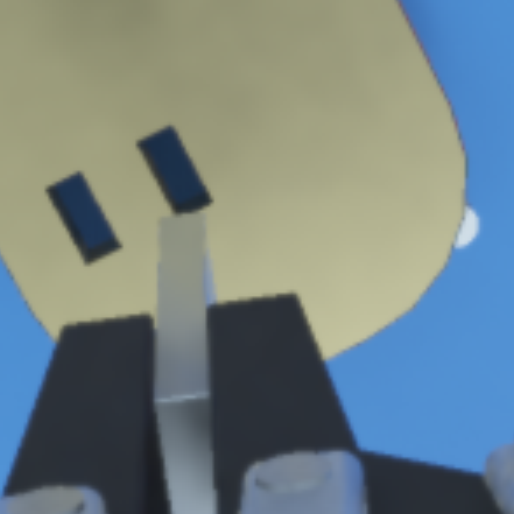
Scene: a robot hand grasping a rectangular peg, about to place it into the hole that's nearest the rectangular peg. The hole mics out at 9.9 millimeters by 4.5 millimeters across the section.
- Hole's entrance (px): (174, 172)
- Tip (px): (188, 261)
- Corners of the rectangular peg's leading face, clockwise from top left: (159, 216), (203, 210), (217, 305), (174, 311)
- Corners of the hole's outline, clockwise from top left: (135, 142), (172, 123), (214, 202), (177, 221)
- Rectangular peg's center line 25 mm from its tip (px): (189, 340)
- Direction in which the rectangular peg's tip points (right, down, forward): [0.00, -0.22, 0.98]

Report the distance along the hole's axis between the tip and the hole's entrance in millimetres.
Can't tell exactly from nearly end-on: about 12 to 35 mm. A look from the side would settle it.
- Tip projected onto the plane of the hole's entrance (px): (188, 201)
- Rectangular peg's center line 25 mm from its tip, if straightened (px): (188, 344)

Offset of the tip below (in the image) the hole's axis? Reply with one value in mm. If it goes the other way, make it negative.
3

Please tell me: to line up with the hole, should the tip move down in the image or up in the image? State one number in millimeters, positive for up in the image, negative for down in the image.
3

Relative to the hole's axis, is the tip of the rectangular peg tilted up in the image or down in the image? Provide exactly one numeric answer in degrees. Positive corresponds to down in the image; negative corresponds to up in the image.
1

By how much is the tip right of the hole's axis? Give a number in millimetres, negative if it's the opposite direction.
1

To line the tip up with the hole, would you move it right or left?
Left

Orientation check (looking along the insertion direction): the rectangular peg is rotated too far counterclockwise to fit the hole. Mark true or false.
False
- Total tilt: 1 deg
